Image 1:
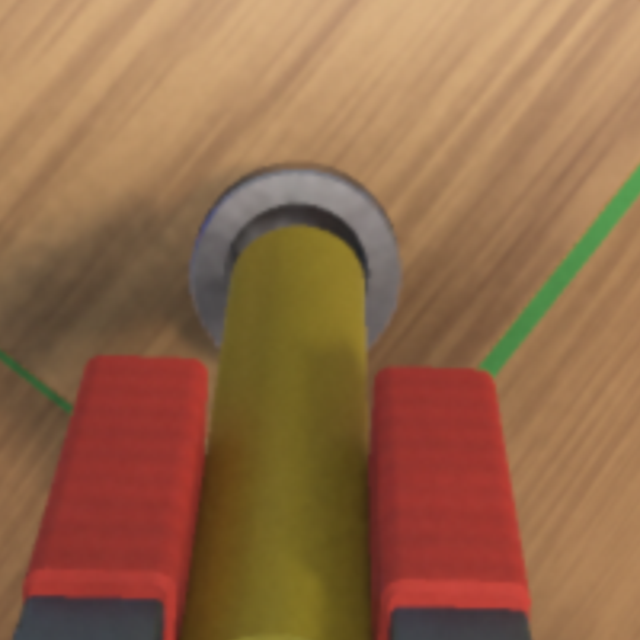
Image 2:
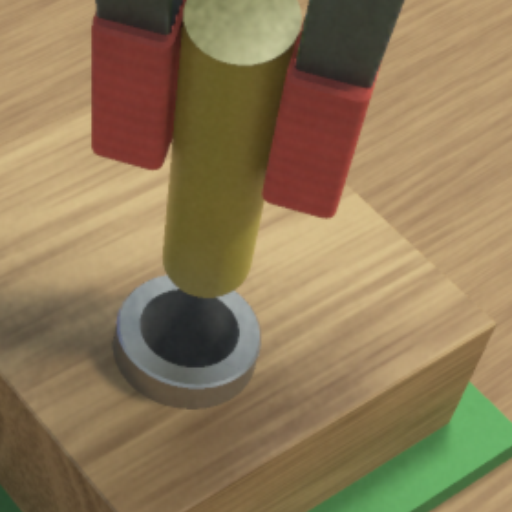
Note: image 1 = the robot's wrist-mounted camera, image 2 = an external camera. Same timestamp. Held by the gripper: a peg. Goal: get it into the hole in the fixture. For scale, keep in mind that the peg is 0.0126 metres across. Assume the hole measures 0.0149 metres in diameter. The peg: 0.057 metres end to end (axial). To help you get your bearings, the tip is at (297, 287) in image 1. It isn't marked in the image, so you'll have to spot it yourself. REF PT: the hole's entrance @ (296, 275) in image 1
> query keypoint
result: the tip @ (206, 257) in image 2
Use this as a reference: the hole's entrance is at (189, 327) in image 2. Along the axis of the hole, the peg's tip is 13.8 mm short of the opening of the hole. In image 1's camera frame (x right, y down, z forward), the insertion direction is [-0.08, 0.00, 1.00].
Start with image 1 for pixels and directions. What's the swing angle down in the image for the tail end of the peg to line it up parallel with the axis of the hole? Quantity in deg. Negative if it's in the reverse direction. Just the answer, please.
-14.8
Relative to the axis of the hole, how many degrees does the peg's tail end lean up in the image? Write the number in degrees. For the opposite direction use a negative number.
-14.8
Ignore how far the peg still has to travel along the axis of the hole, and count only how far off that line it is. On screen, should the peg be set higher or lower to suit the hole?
lower
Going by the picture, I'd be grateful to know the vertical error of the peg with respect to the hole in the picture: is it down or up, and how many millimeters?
Up, 1.8 mm
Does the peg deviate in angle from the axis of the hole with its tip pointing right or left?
right
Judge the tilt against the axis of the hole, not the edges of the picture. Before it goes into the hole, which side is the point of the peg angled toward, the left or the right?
It's angled toward the right.
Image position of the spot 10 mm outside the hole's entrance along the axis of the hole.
(296, 297)
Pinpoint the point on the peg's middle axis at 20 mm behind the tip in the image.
(290, 400)
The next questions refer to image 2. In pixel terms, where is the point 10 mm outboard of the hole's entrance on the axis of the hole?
(199, 284)
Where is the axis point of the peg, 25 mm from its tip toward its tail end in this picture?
(220, 167)
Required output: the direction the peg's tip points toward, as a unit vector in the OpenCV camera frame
[0.03, 0.41, 0.91]
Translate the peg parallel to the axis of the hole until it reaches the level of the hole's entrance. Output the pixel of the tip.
(193, 318)
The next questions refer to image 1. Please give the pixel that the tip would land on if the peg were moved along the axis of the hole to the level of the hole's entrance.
(297, 257)
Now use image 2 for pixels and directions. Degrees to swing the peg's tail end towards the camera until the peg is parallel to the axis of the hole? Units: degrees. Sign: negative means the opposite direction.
-14.7
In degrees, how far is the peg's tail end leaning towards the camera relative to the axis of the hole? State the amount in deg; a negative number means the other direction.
+14.7
